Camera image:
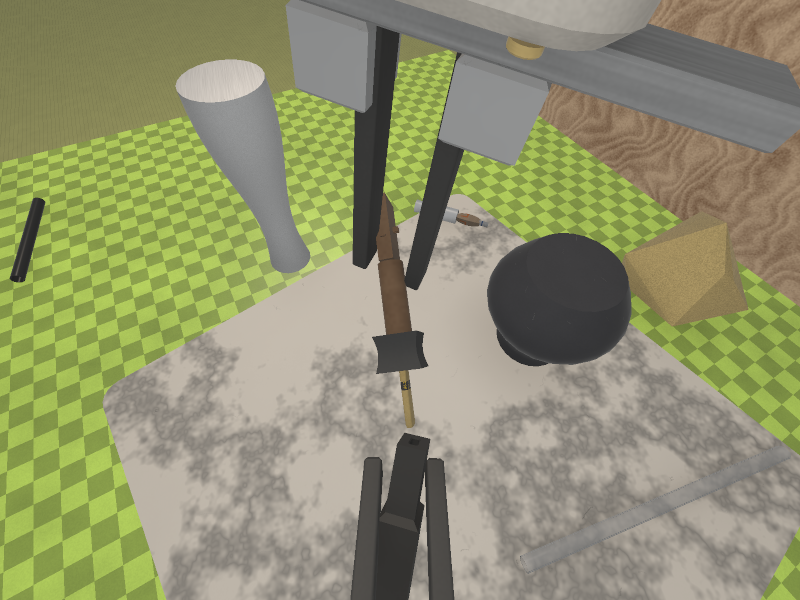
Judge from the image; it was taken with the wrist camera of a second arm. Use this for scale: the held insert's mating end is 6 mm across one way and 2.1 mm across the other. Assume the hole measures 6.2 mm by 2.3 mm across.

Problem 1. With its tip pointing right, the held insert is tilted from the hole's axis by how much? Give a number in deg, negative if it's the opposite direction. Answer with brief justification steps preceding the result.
Tip at (410, 426)
50 mm back along its center line: (390, 267)
If it were straight, that would be at (439, 265)
The difference has a component of 48.0 px left
At about 3.12 px/mm, that's 48.0 / 3.12 = 15.4 mm
Its rear end leans asin(15.4 / 50) = 18° that way, so its tip points right
Answer: 18
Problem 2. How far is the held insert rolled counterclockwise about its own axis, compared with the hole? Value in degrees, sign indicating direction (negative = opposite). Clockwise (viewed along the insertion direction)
-2
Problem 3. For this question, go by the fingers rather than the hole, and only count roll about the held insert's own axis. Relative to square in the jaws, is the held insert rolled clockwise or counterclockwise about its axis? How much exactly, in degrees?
Clockwise, 10°
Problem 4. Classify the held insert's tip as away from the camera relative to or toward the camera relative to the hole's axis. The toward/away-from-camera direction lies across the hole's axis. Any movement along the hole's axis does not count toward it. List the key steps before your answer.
Tip at (410, 426), hole at (414, 441)
Gap along the axis ≈ 2.3 mm
Pushed straight in, it lands at (409, 433)
Its miss has a component of 6.2 px away from the camera
Scale that way ≈ 1.03 px/mm
Offset = 6.2 / 1.03 = 6.0 mm
Answer: Away
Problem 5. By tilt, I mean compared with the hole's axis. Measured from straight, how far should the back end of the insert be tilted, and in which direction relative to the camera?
4°, toward the camera
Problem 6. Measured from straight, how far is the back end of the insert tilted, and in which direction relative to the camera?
4°, away from the camera
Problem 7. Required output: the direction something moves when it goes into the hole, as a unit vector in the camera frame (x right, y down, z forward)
[-0.18, 0.98, -0.08]
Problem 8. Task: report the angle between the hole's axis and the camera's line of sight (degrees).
73°
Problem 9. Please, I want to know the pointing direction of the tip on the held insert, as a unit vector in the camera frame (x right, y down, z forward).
[0.13, 0.98, -0.17]
